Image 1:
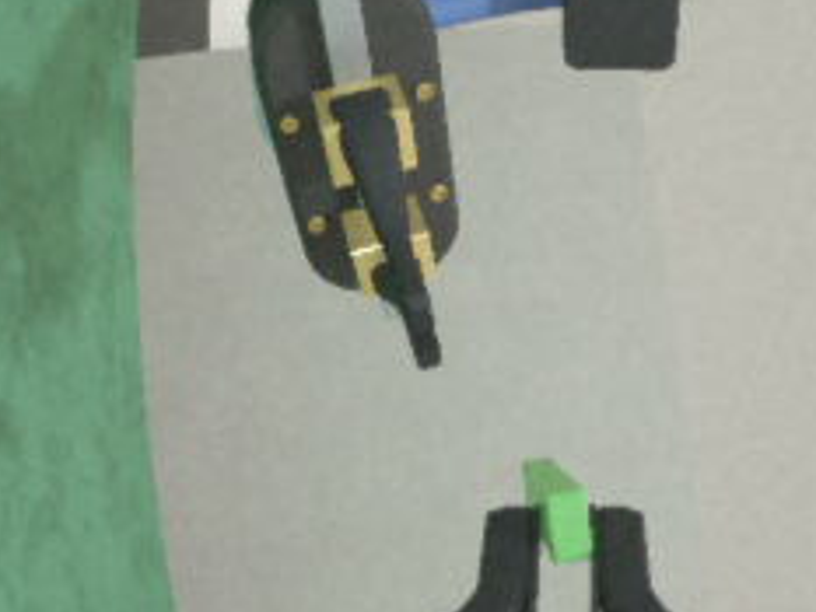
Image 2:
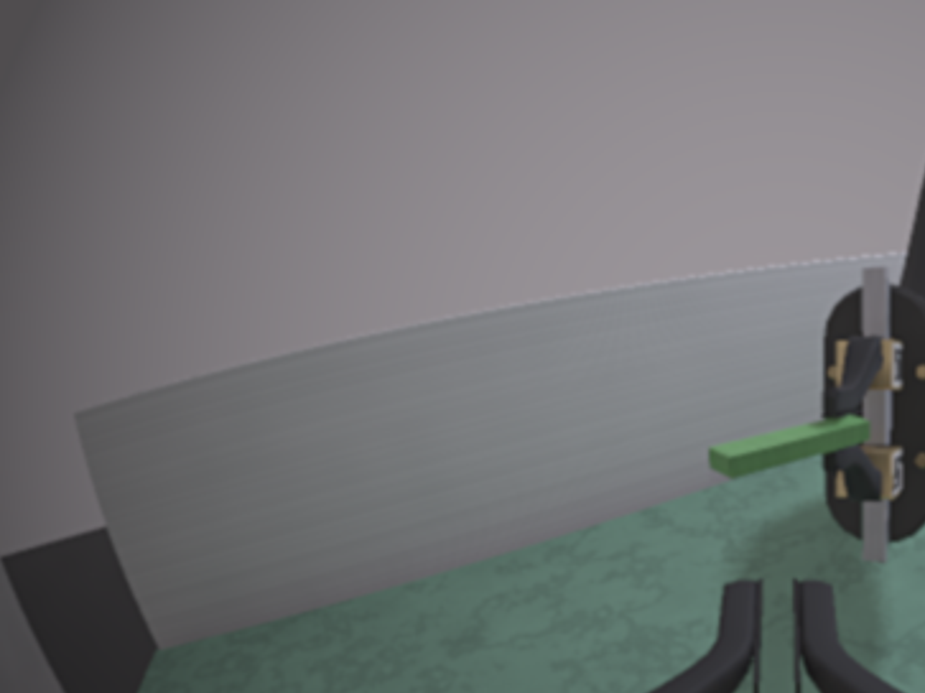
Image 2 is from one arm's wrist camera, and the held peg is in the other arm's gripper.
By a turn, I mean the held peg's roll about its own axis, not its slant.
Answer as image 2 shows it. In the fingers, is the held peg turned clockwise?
Yes
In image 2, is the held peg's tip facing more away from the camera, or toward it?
Toward
